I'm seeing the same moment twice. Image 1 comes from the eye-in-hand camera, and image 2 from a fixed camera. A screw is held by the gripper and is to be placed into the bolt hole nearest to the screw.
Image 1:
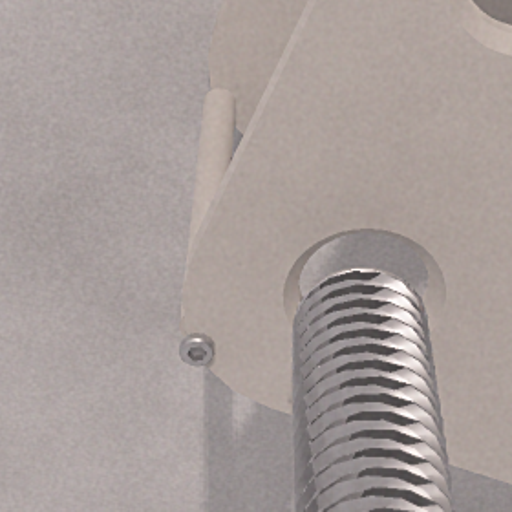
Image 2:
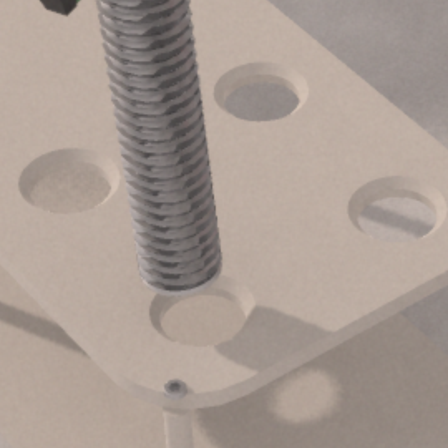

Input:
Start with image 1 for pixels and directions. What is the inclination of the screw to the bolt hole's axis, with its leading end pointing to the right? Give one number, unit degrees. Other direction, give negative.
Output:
-1
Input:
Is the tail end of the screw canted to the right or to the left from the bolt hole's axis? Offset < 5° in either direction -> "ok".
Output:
ok
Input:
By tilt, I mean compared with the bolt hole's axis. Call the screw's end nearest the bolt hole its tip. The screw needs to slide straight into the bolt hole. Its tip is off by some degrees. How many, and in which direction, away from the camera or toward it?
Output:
4 degrees, away from the camera.
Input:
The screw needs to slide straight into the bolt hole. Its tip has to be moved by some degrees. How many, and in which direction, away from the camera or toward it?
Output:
4 degrees, toward the camera.
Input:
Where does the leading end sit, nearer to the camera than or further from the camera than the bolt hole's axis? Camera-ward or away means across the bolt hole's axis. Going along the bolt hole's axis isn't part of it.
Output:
nearer
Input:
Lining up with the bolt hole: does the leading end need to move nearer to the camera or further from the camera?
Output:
further
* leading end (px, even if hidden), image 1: (359,321)
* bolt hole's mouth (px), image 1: (364,296)
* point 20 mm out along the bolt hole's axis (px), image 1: (370,405)
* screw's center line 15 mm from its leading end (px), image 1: (366,400)
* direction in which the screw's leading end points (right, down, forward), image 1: [-0.08, -0.38, 0.92]
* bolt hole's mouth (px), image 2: (202,309)
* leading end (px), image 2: (181,271)
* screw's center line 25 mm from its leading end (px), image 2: (166,168)
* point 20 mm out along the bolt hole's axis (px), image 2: (196,232)
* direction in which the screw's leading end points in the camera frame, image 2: [-0.02, 0.77, 0.64]
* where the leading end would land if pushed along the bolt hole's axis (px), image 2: (184,306)
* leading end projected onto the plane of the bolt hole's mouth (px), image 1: (357,273)
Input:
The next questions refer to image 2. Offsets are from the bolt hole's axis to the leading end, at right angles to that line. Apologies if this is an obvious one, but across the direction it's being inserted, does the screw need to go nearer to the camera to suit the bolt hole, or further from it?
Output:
nearer
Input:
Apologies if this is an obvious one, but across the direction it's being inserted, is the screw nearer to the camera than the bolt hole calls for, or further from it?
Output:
further
